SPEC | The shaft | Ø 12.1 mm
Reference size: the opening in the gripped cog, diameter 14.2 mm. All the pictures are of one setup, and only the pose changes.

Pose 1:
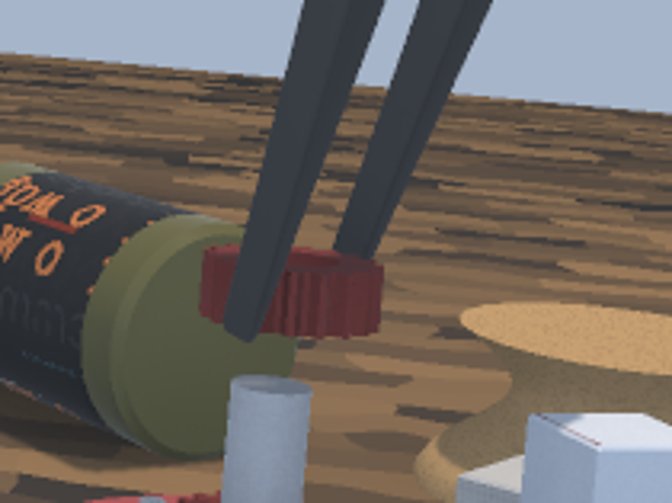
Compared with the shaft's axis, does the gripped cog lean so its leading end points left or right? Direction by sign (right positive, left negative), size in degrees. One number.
1
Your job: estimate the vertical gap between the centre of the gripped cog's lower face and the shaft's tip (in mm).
11 mm

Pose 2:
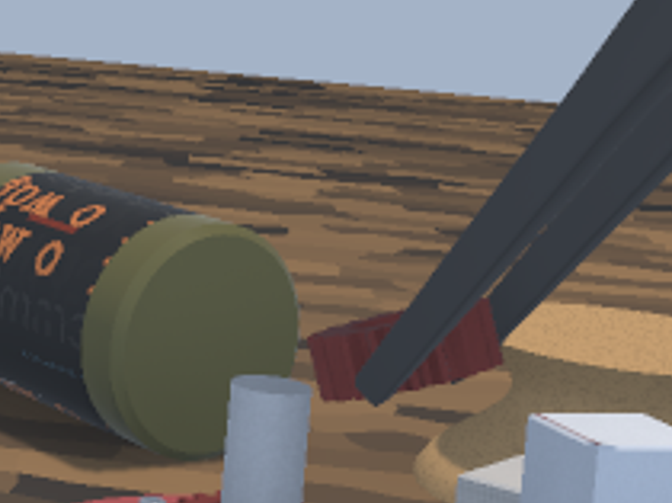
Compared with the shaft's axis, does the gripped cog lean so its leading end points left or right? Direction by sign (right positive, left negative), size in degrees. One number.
19
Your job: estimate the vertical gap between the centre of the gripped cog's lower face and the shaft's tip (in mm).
5 mm

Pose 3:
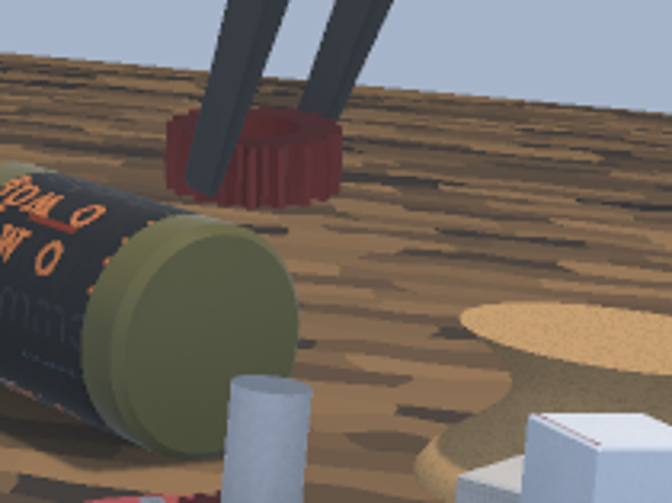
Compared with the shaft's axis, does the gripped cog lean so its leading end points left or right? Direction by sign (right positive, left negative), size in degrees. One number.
4
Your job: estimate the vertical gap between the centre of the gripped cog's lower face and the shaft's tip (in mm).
29 mm

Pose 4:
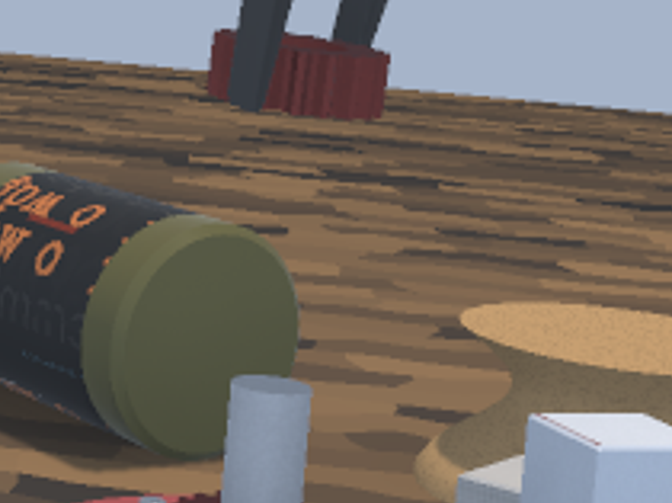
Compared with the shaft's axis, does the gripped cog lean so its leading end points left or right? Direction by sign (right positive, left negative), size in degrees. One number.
-2
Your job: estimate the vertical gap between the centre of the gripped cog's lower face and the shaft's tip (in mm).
42 mm

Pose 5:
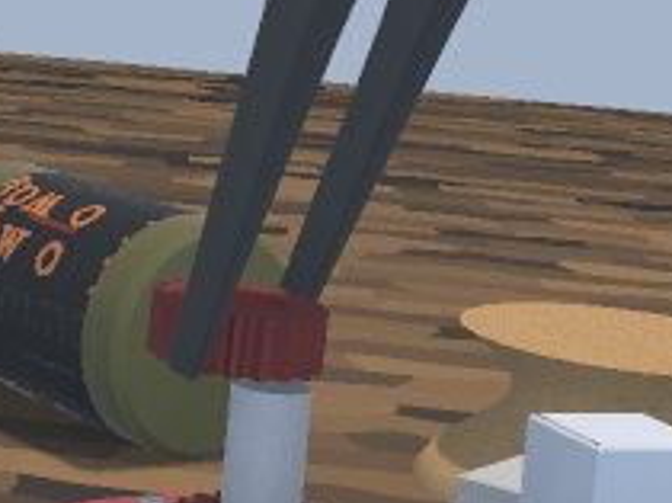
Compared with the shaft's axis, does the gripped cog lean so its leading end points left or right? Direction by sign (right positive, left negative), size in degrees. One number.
-2
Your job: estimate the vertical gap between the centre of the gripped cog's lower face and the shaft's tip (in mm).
3 mm

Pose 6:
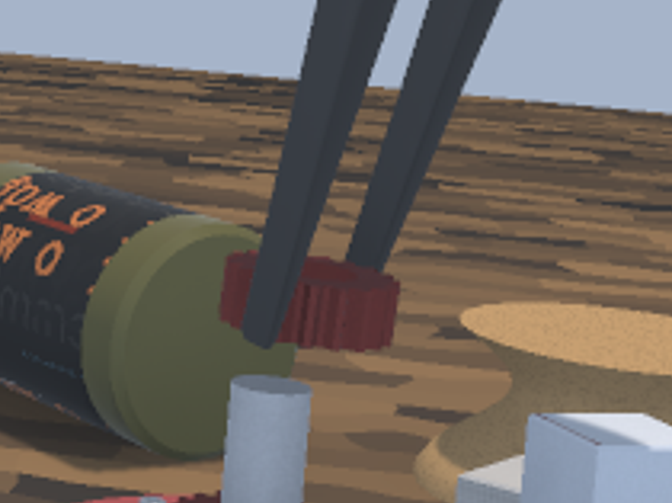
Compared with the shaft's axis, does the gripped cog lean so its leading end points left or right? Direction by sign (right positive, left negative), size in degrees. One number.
-3
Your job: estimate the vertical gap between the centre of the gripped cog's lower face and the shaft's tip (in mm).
7 mm

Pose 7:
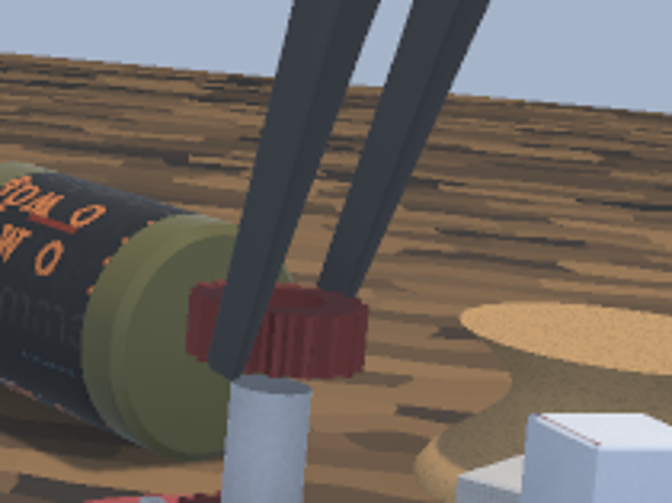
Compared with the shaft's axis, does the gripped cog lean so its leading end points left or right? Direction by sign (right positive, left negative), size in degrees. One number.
0
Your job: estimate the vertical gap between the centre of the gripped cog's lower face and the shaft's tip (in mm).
4 mm

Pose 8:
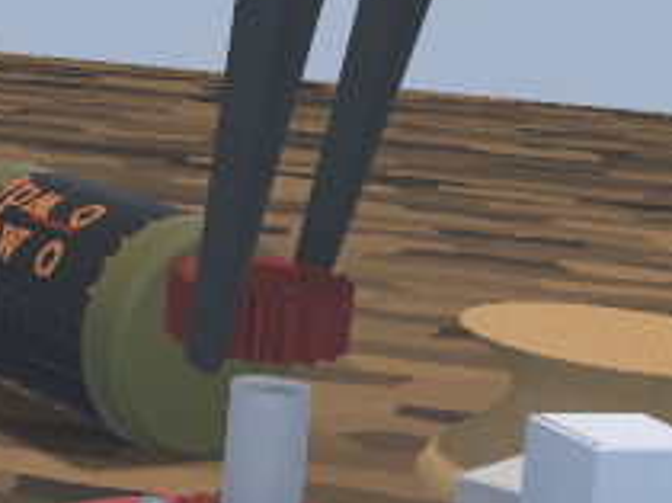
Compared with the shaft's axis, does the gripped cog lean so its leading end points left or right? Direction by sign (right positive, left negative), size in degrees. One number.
-1
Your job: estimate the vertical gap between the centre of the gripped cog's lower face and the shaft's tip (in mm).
10 mm
